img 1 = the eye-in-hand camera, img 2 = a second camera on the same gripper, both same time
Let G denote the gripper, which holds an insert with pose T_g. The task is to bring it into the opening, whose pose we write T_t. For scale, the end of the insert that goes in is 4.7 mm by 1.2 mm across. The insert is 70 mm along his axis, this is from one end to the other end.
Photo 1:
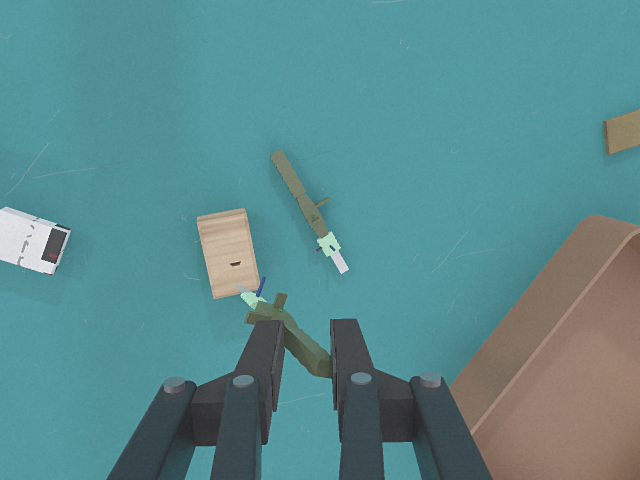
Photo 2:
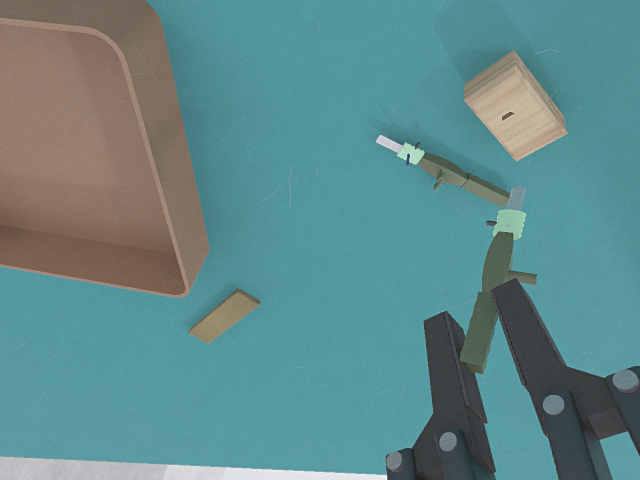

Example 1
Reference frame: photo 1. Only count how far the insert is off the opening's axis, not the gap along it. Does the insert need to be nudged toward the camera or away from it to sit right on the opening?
Away from it
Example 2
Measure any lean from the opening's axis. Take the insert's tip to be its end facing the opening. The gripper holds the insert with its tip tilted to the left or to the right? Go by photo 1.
The tip is tilted to the left.
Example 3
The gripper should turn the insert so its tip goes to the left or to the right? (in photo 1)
So the tip goes to the right.
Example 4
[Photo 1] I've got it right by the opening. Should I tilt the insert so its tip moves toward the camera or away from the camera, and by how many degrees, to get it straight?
Tip away from the camera, 3.2°
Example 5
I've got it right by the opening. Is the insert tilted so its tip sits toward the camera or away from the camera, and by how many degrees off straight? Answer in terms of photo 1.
Tip toward the camera, 3.2°
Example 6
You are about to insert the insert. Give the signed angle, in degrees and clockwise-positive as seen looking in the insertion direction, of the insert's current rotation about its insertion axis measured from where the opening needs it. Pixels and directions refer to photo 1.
+31.1°
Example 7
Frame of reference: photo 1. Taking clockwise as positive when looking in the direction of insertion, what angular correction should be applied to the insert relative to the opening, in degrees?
-31.1°
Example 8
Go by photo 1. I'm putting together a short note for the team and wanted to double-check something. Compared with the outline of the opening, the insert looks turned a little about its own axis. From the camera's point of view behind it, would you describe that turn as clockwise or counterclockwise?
Clockwise
